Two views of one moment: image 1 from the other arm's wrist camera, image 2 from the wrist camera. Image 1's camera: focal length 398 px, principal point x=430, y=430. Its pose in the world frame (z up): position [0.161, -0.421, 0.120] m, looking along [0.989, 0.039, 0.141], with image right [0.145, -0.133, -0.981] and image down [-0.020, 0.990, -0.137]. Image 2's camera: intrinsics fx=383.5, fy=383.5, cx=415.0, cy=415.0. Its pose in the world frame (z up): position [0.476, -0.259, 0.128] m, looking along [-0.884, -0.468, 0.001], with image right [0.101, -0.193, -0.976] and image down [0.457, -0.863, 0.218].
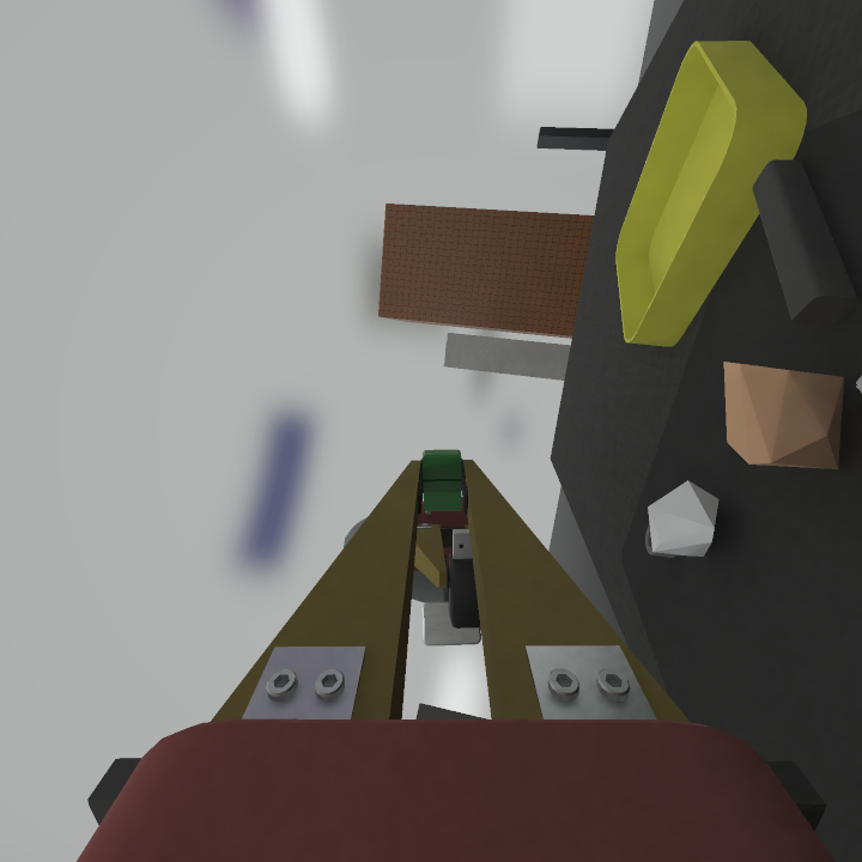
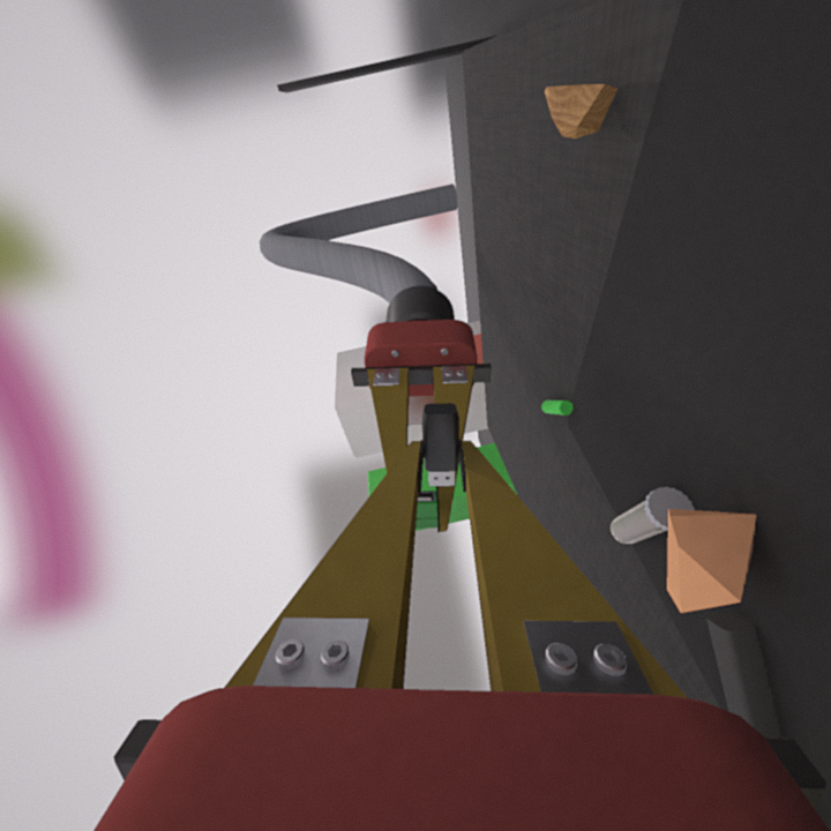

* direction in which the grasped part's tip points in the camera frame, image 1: [-0.01, -0.97, -0.25]
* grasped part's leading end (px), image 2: x=441, y=482
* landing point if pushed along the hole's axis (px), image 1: x=467, y=505
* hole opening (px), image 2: x=421, y=496
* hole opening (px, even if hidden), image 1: x=442, y=506
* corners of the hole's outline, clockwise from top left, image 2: x=409, y=493, x=433, y=492, x=433, y=500, x=409, y=500
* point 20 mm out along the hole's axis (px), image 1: x=443, y=548

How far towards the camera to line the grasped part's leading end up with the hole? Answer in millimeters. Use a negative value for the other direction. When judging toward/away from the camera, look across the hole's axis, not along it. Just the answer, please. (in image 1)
0.9

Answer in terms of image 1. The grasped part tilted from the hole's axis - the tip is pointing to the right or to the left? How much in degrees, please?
right, 0.8°
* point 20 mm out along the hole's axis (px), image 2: x=419, y=471

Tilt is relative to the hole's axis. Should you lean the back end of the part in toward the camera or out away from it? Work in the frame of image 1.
away

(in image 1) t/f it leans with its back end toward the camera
true
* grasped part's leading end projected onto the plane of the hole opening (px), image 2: x=441, y=497
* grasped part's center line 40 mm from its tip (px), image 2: x=440, y=419
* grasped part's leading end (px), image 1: x=467, y=531

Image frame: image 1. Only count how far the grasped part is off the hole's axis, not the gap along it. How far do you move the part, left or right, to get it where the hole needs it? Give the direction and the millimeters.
10.2 mm left
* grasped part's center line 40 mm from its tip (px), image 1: x=465, y=611
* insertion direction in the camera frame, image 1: [-0.02, -0.96, -0.28]
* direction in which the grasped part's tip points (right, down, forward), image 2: [0.06, 0.75, 0.65]

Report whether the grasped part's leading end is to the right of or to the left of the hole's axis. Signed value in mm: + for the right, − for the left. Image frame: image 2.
10.2
